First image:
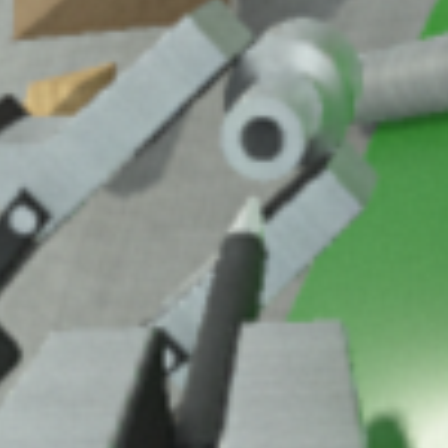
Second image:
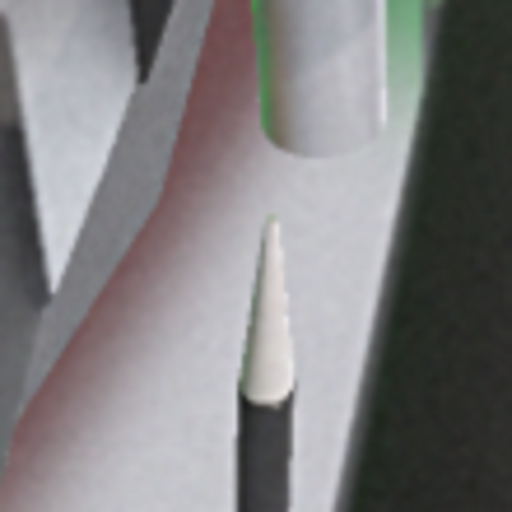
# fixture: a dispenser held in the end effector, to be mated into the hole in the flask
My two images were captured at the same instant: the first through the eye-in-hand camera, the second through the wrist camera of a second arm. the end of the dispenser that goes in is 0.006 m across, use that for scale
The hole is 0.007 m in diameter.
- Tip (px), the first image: [254, 200]
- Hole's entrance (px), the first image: [262, 139]
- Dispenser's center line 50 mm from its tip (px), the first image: [230, 318]
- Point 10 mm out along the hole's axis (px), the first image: [252, 153]
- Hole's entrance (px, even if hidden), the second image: [323, 116]
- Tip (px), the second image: [271, 218]
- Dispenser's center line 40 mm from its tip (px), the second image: [263, 465]
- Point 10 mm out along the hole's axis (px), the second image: [327, 192]
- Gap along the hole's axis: 9.0 mm
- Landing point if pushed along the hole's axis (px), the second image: [265, 148]
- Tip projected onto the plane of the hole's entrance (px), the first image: [263, 186]

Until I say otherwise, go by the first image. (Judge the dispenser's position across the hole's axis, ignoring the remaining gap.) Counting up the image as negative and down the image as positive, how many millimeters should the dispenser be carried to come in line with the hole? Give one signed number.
-7.1 mm

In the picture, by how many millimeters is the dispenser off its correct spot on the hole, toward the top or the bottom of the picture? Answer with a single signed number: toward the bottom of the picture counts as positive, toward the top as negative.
+7.1 mm

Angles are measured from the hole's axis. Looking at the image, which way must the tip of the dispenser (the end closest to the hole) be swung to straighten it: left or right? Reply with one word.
right

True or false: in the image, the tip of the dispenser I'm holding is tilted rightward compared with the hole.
False

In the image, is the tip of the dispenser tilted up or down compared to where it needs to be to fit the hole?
up

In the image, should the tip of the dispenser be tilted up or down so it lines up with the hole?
down
